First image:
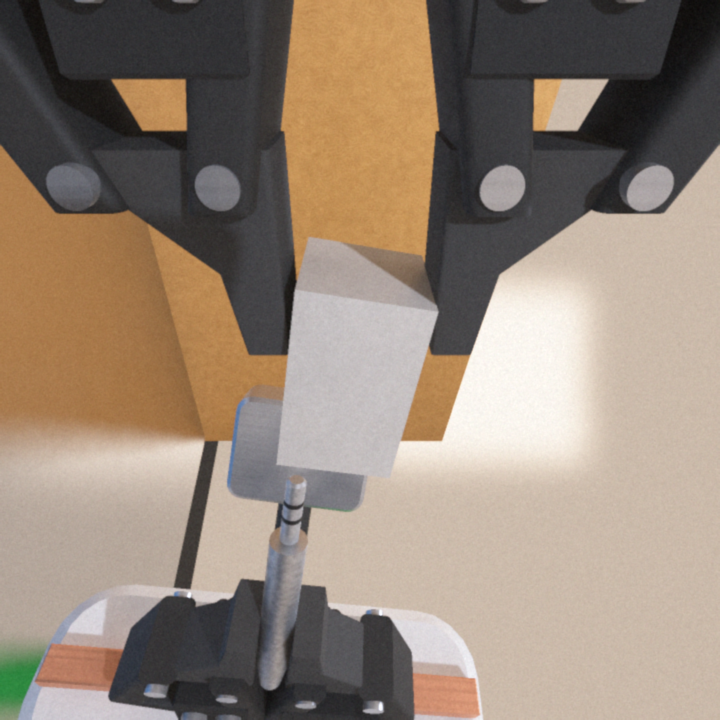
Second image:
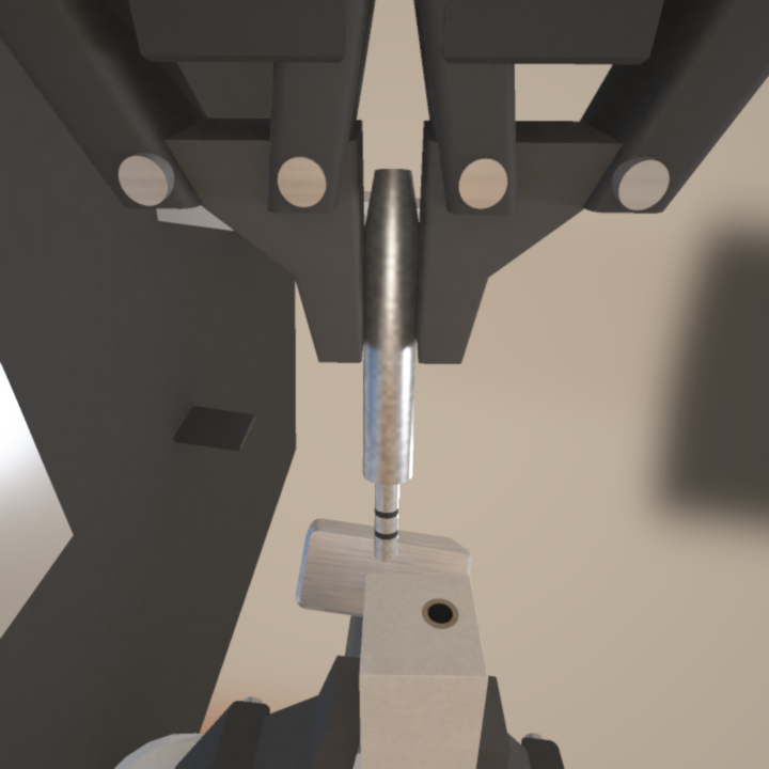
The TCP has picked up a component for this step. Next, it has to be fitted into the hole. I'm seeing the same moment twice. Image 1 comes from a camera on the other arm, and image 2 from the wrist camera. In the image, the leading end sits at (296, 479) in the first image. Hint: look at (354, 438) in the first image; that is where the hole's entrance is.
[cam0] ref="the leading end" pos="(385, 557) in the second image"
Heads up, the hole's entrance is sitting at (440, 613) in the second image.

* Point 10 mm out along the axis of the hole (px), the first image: (345, 479)
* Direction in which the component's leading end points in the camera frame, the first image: [0.16, -0.90, -0.41]
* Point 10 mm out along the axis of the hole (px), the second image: (443, 564)
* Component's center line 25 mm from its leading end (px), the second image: (388, 401)
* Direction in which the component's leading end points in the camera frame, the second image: [-0.02, 0.96, 0.28]
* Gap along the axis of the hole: 8.5 mm
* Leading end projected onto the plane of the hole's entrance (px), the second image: (385, 598)
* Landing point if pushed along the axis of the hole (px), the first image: (301, 443)

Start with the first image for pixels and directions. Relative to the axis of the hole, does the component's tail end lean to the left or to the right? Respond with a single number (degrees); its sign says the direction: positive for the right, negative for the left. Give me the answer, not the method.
1.0

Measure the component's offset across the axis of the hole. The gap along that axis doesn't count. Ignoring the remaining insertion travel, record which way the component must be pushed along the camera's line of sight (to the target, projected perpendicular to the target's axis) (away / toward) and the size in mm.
Away, 3.3 mm

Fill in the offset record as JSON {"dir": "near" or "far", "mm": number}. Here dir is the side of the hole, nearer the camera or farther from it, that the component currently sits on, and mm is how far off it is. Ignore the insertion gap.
{"dir": "near", "mm": 3.3}

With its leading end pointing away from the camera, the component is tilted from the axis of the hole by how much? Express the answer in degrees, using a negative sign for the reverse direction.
8.7

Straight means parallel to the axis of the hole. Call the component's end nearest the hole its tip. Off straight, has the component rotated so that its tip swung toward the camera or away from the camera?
Away from the camera
